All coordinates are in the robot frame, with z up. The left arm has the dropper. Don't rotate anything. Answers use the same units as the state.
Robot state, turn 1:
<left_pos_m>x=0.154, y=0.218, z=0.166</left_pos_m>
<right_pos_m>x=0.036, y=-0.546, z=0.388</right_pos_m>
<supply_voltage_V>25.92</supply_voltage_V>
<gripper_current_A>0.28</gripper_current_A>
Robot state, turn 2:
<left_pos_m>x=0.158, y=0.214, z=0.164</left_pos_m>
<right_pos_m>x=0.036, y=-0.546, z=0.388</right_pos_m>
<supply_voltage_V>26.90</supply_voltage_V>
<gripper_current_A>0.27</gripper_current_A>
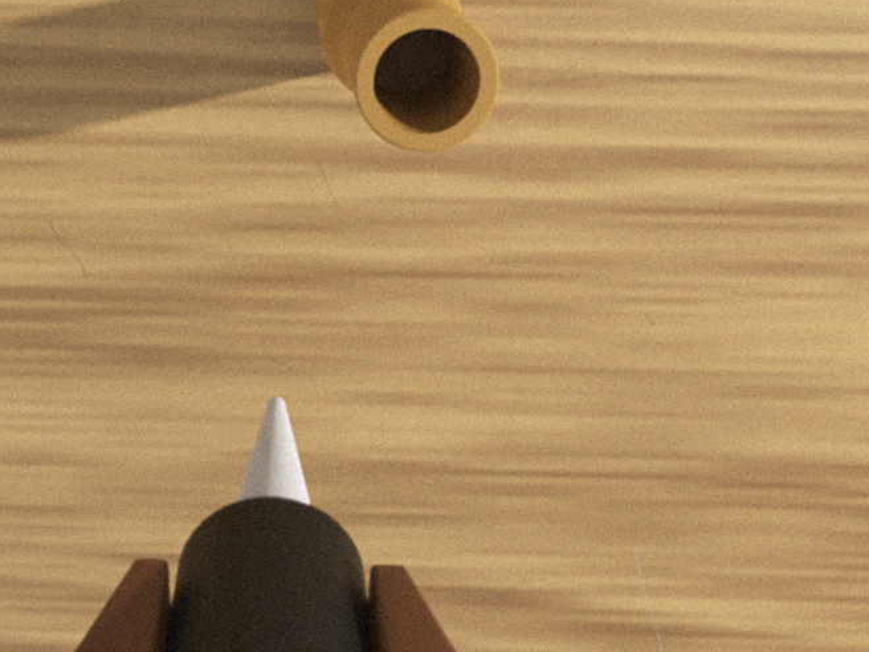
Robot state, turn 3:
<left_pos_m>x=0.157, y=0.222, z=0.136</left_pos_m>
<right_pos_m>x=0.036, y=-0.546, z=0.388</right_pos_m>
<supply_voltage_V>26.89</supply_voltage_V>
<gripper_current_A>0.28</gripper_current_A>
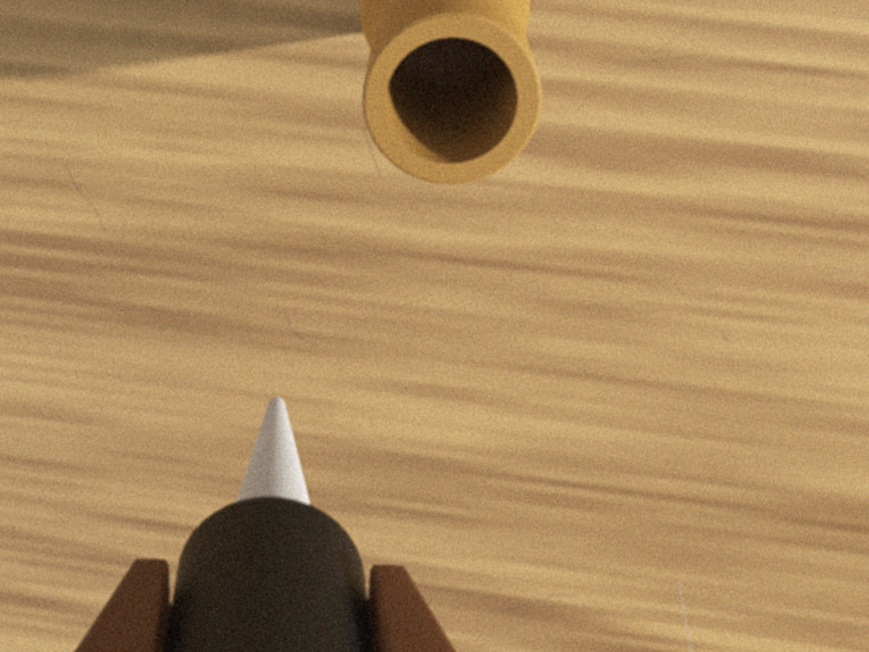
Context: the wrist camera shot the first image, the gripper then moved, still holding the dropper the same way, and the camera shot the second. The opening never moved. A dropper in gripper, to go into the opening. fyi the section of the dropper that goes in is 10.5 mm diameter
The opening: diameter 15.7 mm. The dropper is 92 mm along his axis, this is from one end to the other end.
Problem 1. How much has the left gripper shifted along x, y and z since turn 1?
x=0.003, y=0.004, z=-0.030
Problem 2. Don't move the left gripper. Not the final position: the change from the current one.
x=0.000, y=0.000, z=0.000
